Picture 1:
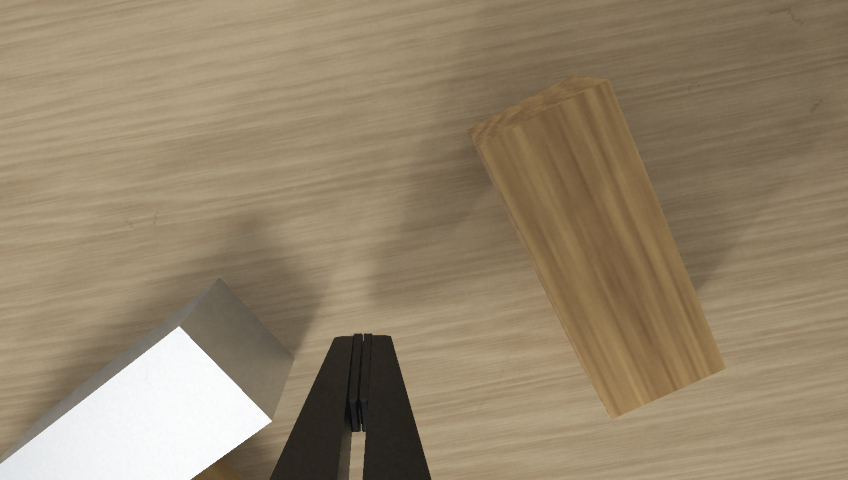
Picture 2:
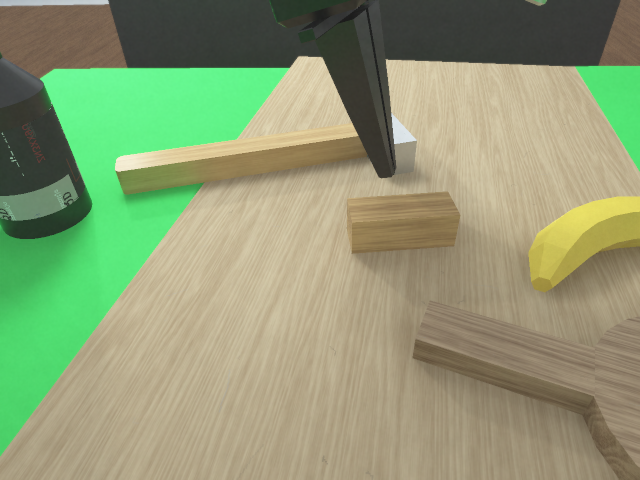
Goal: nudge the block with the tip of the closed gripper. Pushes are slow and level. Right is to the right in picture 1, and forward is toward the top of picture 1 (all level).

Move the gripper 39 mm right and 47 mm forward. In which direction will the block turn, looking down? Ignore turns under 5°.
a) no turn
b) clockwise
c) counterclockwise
b
